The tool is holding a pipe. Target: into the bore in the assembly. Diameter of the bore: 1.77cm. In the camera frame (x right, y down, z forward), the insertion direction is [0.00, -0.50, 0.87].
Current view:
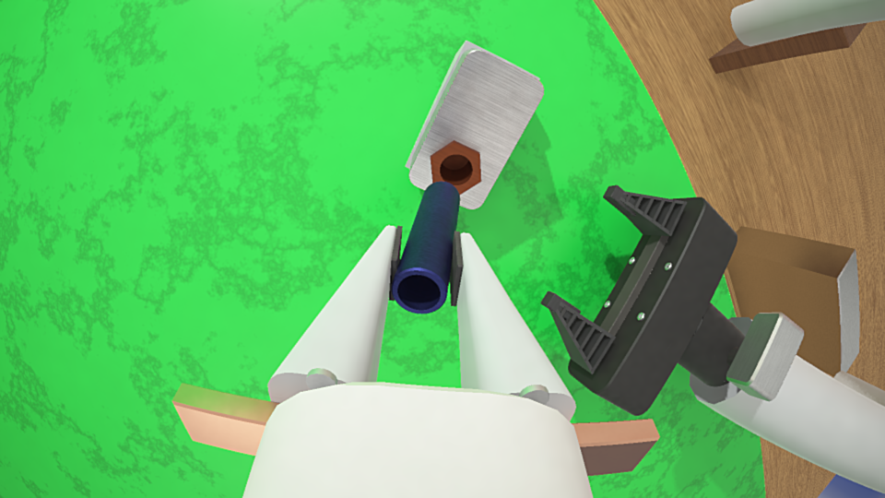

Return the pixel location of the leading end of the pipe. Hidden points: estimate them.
(441, 198)
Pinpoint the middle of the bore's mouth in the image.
(456, 170)
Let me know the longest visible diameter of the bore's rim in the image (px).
33 px
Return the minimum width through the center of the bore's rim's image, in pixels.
31 px
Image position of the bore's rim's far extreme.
(457, 185)
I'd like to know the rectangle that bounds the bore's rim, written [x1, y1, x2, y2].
[439, 154, 472, 185]
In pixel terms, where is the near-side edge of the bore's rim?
(455, 154)
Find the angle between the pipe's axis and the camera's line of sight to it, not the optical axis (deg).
23°
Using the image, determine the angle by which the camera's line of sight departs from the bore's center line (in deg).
19°
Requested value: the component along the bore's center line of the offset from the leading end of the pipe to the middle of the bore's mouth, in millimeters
39.5 mm
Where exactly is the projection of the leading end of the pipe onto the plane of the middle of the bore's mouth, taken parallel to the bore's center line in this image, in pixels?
(441, 169)
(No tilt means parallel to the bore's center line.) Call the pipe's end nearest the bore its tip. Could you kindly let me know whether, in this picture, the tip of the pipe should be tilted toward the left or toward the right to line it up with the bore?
The tip should be tilted toward the left.
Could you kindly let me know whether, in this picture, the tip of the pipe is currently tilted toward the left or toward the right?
The tip is tilted toward the right.
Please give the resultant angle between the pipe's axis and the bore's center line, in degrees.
6°
